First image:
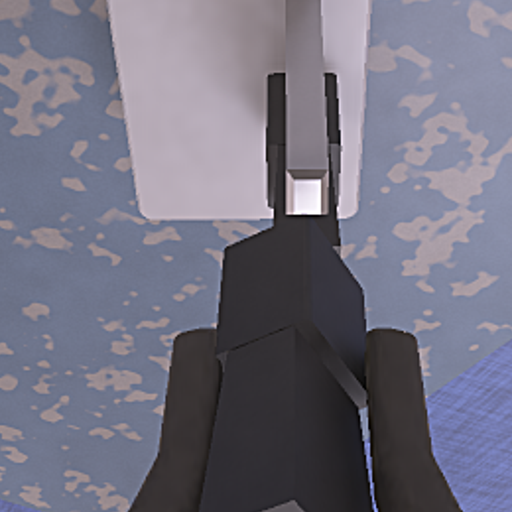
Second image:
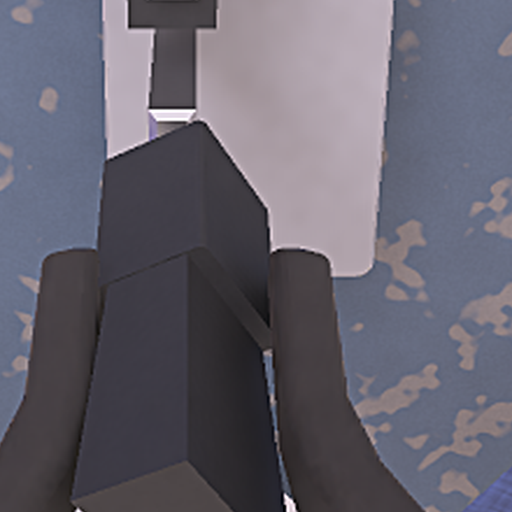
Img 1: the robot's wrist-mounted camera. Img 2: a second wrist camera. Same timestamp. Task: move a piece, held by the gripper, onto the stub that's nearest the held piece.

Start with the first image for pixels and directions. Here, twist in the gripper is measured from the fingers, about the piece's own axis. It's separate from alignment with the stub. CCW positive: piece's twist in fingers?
+29°
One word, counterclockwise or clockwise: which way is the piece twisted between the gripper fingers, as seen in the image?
counterclockwise
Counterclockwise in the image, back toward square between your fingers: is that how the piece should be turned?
No
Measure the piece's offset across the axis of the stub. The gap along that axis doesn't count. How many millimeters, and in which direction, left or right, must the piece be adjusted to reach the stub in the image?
2 mm, right
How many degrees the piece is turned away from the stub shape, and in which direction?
29° counterclockwise
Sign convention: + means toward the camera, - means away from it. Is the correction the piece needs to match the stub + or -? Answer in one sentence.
The correction is +.
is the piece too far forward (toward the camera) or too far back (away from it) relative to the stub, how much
too far back, 2 mm
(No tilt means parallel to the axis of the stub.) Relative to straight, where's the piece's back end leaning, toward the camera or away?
It's leaning toward the camera.
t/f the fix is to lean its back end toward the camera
false
